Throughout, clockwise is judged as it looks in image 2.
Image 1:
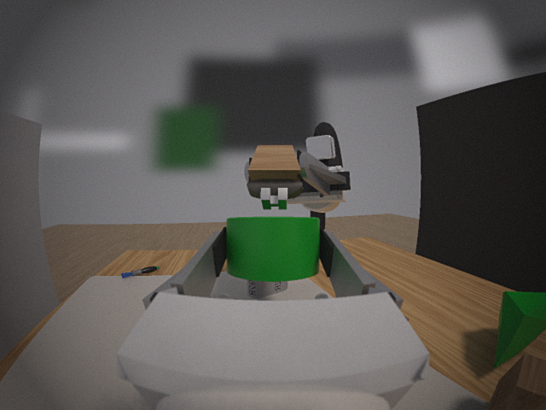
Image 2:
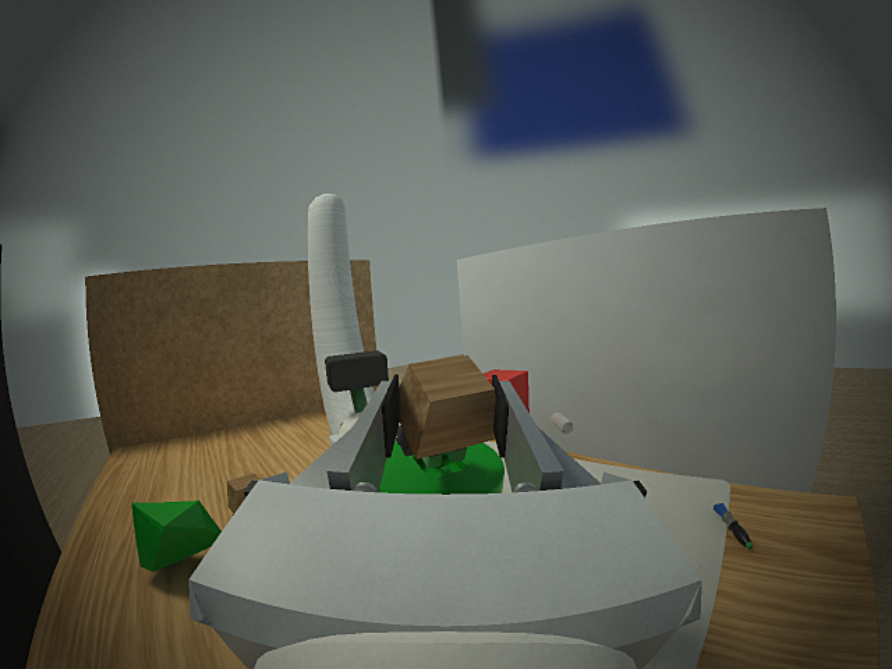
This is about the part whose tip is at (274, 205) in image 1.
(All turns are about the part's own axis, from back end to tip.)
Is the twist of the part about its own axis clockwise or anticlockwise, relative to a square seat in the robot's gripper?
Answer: anticlockwise

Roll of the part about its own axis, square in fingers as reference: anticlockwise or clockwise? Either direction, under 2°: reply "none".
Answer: anticlockwise

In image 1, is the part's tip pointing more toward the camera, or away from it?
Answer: toward
